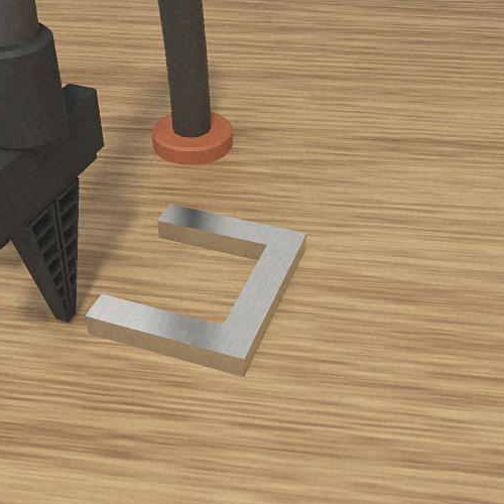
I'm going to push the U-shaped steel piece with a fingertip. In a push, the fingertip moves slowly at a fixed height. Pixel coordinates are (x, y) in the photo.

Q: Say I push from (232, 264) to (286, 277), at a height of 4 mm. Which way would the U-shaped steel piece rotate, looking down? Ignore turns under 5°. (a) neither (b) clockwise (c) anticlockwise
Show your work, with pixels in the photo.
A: In the photo, it goes mostly right.
The center of mass is at (219, 285). Projected to the push's height, it's at (219, 290).
The push's line passes above the center of mass.
Pushing right, above the center of mass, turns it clockwise.
Answer: b
